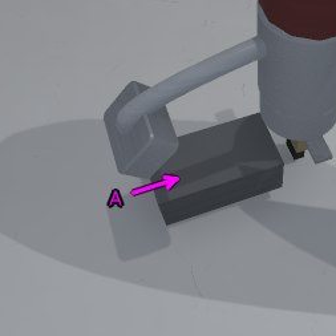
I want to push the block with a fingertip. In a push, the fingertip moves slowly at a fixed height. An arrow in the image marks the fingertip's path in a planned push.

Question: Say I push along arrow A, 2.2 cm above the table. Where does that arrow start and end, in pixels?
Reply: From (133, 192) to (176, 178)

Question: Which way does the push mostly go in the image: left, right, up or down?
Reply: right

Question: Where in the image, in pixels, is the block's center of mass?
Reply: (213, 168)

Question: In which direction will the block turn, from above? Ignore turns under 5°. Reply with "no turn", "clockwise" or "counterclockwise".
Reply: no turn
